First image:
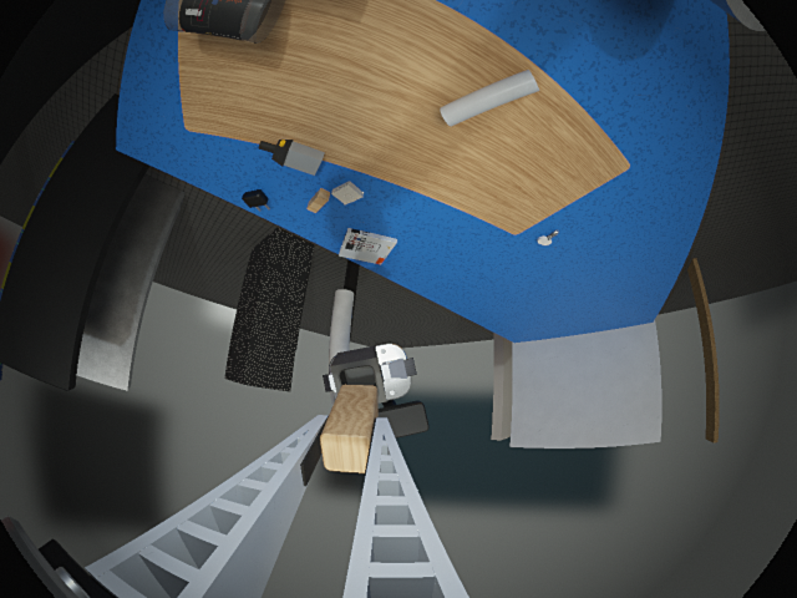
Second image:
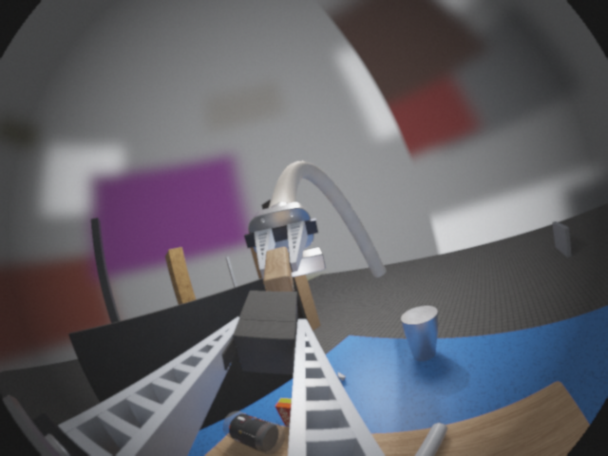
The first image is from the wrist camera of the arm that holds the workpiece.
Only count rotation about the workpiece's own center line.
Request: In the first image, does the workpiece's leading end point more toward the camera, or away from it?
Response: away
